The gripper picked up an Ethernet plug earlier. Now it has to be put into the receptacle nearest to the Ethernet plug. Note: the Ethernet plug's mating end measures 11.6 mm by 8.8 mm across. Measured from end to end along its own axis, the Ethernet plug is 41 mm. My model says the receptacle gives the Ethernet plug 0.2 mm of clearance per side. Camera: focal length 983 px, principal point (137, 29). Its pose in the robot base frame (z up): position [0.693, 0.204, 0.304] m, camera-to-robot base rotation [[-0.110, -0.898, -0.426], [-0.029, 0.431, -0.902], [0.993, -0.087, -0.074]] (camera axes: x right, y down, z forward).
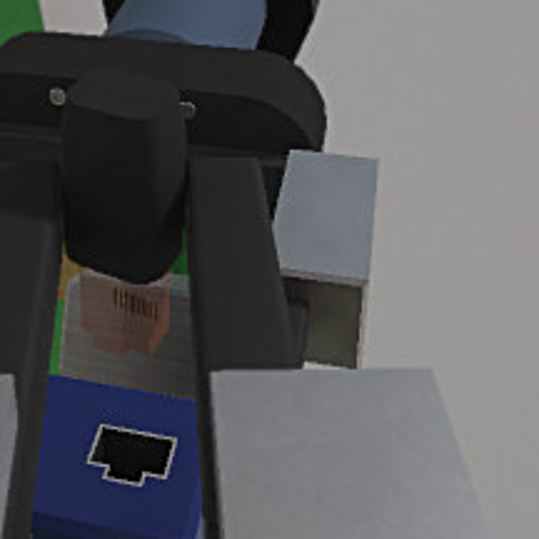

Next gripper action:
Roll the Ethernet plug 12.4° anticlockwise, as seen from its tail end. Move the Ethernet plug 0.20 cm toward the viewer. Then slide it straight in.
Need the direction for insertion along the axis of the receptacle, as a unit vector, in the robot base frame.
[-1.00, 0.00, -0.08]
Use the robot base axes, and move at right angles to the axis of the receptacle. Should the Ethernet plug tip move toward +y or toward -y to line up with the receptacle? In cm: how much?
+y, 0.20 cm
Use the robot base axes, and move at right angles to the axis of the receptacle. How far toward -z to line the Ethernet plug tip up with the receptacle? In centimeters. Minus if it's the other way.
-0.03
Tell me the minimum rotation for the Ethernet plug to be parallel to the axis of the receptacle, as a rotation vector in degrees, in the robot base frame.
[0, 1, -1]
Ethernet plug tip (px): (125, 329)
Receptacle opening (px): (132, 451)
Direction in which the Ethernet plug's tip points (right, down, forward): [0.01, 0.90, 0.45]
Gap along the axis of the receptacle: 2.34 cm
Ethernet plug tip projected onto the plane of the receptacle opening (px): (130, 441)
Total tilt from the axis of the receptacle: 1.6°
